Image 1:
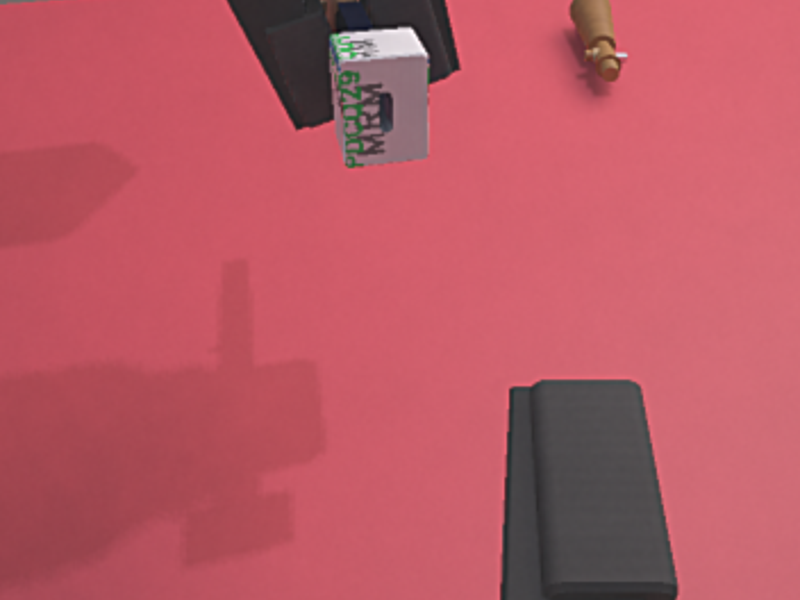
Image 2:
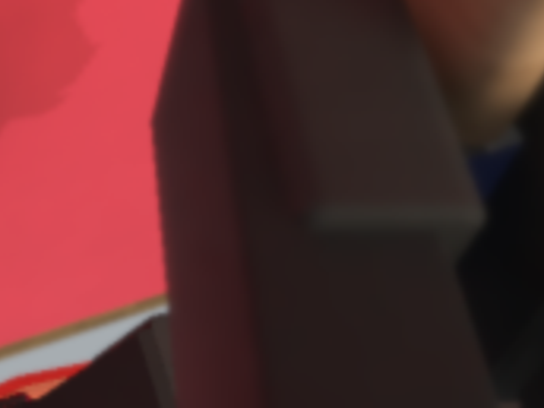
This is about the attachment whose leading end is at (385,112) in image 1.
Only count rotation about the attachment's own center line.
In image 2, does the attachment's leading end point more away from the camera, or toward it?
Away
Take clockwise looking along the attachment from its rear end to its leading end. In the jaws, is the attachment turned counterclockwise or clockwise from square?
Counterclockwise
